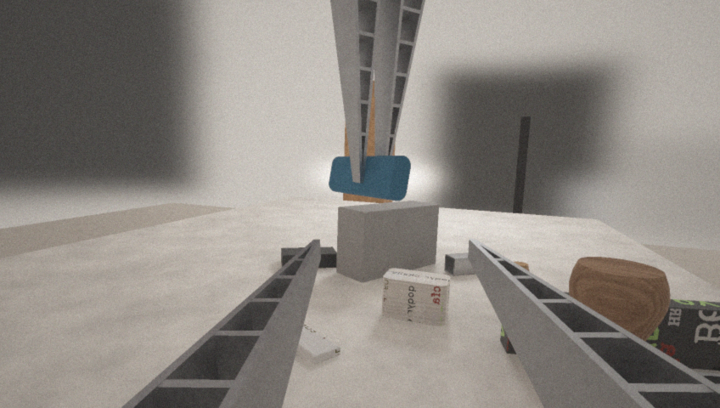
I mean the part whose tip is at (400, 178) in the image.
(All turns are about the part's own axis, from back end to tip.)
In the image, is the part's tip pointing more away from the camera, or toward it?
Toward

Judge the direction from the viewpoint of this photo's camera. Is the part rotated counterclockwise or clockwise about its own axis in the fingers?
Clockwise

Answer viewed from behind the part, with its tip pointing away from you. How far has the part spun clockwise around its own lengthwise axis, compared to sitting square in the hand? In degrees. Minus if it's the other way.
-10.0
